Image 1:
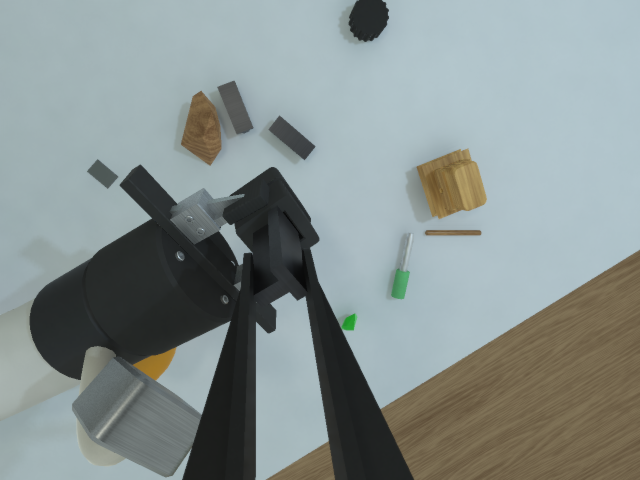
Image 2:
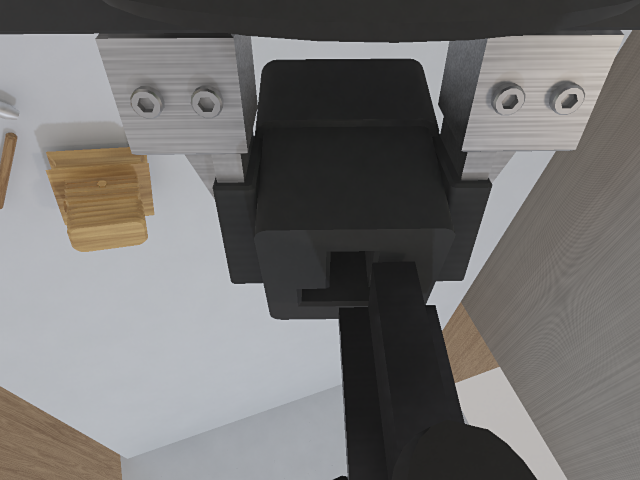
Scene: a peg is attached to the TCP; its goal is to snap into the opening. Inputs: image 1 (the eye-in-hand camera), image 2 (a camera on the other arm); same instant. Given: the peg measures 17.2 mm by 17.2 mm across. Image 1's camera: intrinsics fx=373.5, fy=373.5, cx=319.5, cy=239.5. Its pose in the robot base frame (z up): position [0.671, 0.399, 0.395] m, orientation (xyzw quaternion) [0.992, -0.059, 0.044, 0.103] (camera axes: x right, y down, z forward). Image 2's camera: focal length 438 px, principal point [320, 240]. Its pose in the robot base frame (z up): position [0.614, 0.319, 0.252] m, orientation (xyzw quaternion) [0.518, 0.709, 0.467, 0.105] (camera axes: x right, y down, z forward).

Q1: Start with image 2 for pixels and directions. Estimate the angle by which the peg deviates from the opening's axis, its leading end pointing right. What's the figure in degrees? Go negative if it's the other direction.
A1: -1
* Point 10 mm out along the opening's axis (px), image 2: [353, 334]
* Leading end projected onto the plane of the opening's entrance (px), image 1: [271, 226]
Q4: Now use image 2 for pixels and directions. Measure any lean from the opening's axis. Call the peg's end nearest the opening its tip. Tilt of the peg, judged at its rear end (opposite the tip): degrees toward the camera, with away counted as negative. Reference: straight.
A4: 9°
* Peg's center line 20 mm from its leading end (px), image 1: [274, 252]
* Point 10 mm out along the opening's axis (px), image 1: [283, 245]
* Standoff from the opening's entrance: 2.8 mm
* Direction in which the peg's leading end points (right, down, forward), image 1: [-0.14, -0.52, 0.84]
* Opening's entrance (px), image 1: [279, 235]
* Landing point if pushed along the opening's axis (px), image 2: [387, 280]
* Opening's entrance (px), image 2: [349, 281]
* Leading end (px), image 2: [388, 294]
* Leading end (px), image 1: [272, 228]
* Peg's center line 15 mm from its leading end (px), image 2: [401, 375]
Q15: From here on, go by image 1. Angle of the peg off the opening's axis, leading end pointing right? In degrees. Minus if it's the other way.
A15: 8
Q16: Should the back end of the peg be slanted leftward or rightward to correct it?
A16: It should be slanted rightward.
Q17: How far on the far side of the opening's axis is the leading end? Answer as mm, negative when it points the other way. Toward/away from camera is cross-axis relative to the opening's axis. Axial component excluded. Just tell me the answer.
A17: -6.3
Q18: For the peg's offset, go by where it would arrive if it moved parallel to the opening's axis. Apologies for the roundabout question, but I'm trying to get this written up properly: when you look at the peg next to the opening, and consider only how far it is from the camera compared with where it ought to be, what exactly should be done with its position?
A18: Move it farther from the camera
